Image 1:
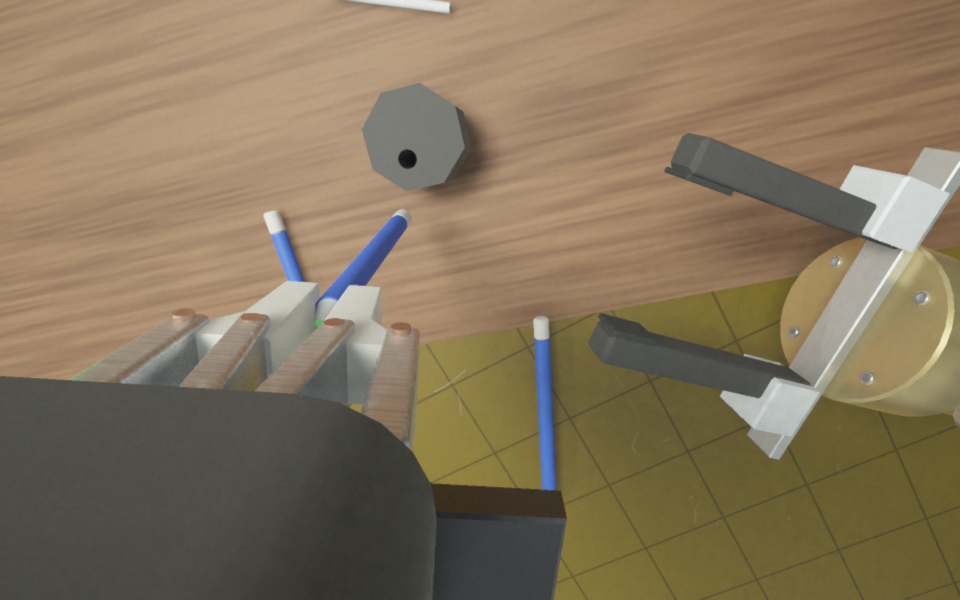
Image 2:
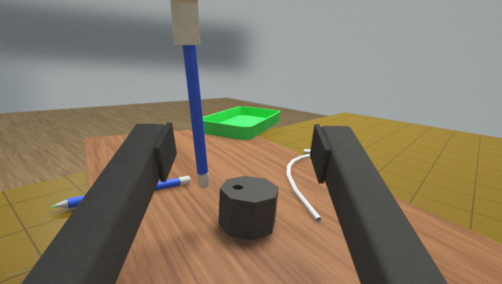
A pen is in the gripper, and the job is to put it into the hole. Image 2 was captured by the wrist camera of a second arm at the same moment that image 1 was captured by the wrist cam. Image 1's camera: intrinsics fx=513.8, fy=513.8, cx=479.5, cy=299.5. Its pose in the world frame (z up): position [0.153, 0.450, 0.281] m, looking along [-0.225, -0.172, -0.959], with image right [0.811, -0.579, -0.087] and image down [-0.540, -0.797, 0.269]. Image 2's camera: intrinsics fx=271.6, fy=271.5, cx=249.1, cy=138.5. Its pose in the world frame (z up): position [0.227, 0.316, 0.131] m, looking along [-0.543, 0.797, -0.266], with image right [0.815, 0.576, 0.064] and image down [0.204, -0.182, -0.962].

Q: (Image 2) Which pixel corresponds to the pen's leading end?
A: (204, 186)
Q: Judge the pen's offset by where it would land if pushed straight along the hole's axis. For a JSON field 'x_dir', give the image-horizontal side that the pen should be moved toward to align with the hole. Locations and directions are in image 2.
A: right
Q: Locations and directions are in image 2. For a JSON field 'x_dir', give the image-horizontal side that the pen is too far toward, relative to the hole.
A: left
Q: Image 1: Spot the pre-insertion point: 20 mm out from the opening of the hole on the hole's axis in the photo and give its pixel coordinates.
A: (397, 159)
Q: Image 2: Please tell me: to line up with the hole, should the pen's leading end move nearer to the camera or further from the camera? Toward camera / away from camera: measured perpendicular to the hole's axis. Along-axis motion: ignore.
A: further
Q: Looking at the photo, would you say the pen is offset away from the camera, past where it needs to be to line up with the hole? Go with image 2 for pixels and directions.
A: No
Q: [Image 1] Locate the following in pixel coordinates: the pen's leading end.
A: (403, 217)
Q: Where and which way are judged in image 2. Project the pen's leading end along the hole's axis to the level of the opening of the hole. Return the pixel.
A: (204, 188)
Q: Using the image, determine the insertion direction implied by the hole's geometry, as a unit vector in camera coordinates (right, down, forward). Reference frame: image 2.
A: [-0.06, 0.96, 0.27]
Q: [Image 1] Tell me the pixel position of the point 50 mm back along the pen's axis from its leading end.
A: (379, 247)
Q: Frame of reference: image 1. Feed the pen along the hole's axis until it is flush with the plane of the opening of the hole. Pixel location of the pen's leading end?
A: (404, 217)
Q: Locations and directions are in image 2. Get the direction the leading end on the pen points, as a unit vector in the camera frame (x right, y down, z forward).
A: [0.04, 0.94, 0.34]
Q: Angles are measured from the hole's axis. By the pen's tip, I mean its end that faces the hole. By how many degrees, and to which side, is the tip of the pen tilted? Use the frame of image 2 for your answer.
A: 6° to the right
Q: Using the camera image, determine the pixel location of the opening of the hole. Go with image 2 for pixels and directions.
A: (237, 187)
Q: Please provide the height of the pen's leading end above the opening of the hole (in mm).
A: 2.4 mm
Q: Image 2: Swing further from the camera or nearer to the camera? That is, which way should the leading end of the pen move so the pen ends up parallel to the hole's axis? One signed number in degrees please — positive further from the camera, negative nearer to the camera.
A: -4
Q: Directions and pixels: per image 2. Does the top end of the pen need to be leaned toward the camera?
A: No
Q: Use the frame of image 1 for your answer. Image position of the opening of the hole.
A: (407, 159)
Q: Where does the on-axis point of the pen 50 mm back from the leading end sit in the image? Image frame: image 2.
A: (197, 126)
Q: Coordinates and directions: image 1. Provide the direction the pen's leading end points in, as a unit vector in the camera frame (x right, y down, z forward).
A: [0.05, -0.38, 0.92]
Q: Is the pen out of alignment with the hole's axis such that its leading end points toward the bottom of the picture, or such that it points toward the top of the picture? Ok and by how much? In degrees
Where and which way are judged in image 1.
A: up, 7°
